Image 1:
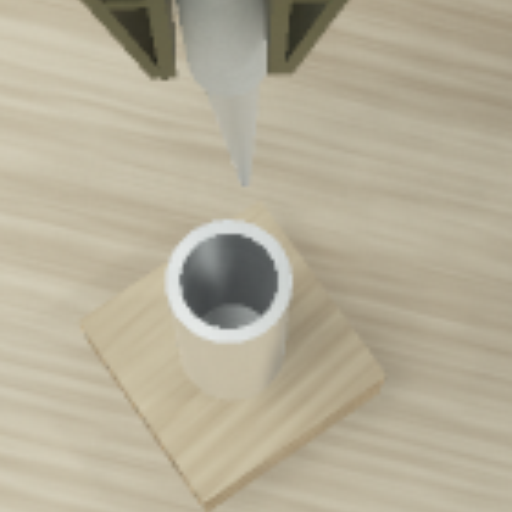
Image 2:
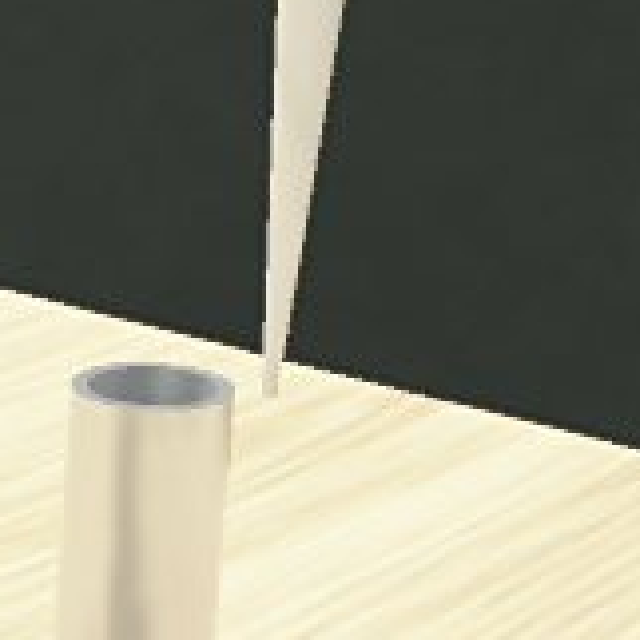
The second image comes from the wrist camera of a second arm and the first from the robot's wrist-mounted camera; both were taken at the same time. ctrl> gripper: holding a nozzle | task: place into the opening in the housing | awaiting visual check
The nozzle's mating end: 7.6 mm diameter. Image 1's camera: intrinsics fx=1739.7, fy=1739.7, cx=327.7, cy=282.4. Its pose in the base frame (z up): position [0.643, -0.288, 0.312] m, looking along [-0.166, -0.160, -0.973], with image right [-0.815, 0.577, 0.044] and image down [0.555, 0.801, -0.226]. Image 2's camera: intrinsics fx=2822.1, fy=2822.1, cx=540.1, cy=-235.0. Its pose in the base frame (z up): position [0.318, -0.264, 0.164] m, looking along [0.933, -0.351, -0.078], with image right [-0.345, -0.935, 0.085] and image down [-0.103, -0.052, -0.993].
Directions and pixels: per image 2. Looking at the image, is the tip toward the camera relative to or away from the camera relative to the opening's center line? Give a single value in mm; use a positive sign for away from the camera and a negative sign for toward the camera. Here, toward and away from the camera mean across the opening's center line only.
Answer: -7.0
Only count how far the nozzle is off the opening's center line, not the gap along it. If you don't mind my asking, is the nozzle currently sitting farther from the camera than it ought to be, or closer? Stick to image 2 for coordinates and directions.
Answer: closer
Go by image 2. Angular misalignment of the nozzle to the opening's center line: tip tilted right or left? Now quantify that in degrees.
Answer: 1° left
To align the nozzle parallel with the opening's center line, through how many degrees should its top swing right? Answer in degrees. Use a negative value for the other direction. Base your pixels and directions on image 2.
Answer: -1
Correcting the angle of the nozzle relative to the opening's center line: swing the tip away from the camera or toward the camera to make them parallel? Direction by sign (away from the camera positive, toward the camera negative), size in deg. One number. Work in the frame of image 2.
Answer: +2
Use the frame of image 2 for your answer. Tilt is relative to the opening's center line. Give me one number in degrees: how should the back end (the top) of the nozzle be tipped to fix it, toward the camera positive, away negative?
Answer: +2°
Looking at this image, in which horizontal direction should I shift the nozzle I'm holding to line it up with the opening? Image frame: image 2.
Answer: To the left.
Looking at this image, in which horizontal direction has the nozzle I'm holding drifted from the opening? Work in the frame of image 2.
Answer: To the right.
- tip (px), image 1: (245, 181)
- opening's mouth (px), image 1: (229, 280)
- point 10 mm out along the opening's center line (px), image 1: (228, 264)
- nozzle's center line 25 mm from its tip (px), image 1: (237, 125)
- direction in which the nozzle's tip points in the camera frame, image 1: [-0.01, 0.24, 0.97]
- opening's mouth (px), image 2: (153, 385)
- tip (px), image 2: (269, 395)
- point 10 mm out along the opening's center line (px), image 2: (159, 295)
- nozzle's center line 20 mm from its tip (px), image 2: (288, 211)
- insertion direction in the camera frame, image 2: [-0.08, 0.99, 0.08]
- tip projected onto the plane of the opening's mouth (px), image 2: (268, 411)
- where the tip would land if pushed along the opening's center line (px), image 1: (245, 185)
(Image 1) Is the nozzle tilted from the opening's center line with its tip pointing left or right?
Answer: right
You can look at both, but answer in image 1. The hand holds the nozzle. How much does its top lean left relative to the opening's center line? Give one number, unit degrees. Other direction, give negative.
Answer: +2
